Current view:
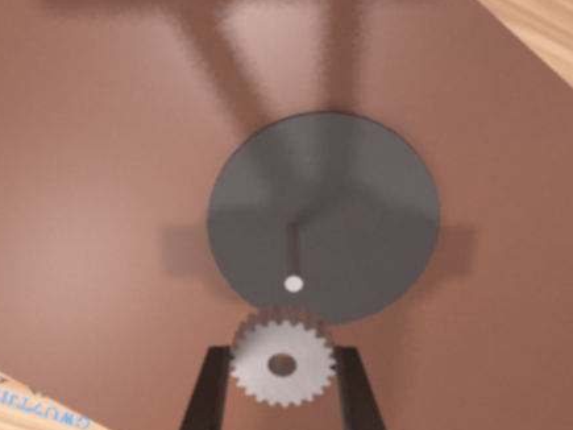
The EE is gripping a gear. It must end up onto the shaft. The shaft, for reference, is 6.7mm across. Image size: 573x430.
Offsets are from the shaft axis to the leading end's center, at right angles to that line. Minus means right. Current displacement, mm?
4 mm
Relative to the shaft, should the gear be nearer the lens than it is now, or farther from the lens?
Farther
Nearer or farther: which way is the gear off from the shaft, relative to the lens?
Nearer
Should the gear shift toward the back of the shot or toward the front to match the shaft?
Toward the back
